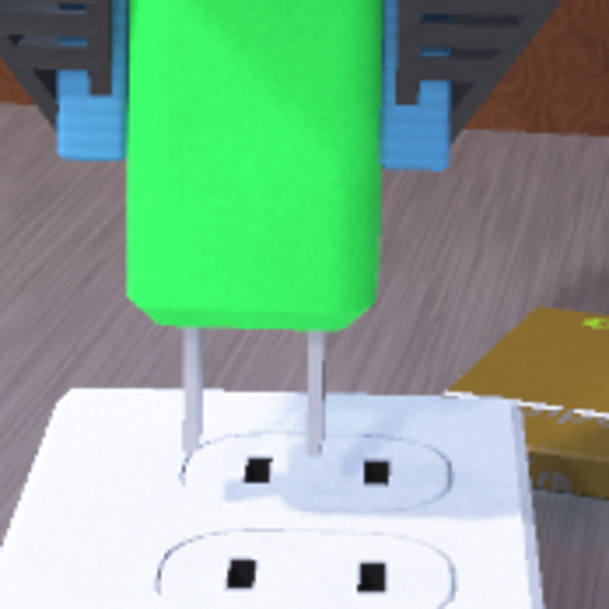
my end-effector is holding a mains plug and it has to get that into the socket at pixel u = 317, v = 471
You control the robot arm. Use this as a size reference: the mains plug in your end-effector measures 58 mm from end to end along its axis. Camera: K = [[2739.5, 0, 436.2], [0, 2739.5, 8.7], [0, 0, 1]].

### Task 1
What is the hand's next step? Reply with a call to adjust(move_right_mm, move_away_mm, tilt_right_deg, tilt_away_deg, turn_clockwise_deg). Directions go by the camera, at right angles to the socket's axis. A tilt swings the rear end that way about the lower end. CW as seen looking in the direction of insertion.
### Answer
adjust(6.7, 8.1, 0, 0, -1)

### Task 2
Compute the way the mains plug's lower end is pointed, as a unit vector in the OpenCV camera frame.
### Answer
[-0.03, 0.98, 0.19]

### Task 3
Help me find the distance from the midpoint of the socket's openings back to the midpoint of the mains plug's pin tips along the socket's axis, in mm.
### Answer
5.8

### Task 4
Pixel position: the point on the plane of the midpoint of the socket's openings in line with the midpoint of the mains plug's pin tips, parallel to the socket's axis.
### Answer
x=253, y=498

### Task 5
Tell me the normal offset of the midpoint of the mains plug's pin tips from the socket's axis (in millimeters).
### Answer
10.6
